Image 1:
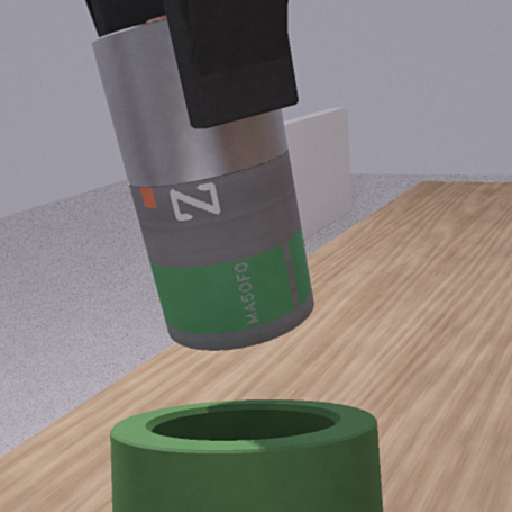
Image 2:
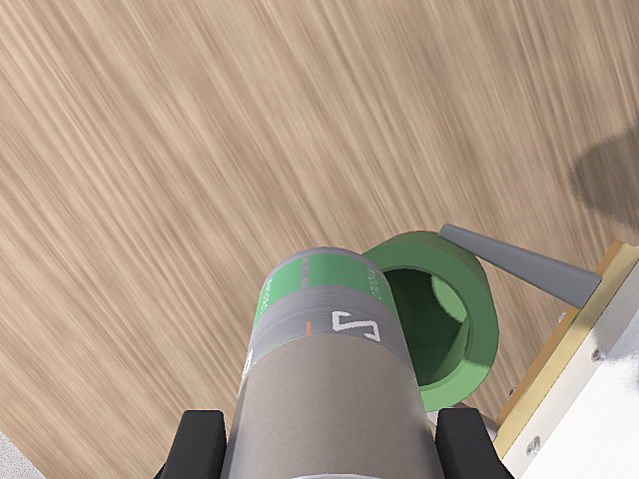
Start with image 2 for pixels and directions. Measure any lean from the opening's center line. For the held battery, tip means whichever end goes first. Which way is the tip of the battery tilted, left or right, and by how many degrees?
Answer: Left, 16.9 degrees
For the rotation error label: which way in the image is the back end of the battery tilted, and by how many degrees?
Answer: Right, 16.9°
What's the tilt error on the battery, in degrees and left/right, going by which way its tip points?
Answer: 16.9° left
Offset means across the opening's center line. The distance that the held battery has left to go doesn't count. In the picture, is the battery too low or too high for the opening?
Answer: It's too high in the picture.
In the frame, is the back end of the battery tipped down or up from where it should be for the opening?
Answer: down
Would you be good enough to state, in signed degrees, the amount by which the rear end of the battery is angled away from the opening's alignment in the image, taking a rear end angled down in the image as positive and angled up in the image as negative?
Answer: +18.9°
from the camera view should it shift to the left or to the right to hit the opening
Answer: to the right
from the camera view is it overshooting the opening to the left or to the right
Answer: to the left
